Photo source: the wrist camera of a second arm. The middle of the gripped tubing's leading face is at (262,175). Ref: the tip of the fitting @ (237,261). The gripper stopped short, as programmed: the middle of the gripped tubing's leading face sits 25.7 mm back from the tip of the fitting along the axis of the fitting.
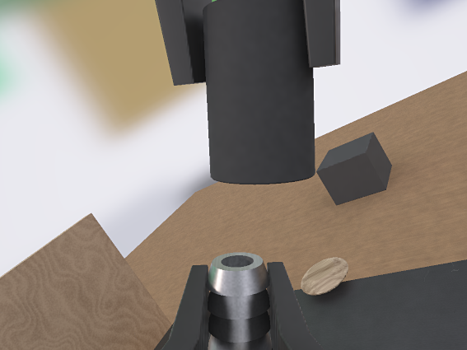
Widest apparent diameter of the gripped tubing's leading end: 105 px
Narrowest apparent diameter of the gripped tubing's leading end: 17 px
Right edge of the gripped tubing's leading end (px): (314,173)
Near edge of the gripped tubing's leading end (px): (265,184)
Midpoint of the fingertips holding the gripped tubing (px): (259,74)
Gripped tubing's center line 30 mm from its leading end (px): (257,33)
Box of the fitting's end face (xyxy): [211, 252, 262, 271]
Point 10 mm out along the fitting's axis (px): (236,224)
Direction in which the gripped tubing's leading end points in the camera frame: [0.04, 0.99, 0.10]
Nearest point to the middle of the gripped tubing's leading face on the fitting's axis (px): (234,166)
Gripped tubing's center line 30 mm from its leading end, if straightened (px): (258,34)
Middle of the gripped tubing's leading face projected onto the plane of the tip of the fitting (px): (265,289)
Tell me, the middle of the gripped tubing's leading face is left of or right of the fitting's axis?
Right
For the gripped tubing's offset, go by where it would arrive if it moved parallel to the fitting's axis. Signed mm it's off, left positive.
-6.6 mm
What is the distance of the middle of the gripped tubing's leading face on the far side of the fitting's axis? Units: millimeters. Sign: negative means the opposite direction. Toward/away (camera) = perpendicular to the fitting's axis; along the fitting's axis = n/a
-17.9
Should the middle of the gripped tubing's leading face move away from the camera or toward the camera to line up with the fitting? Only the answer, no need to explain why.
Away
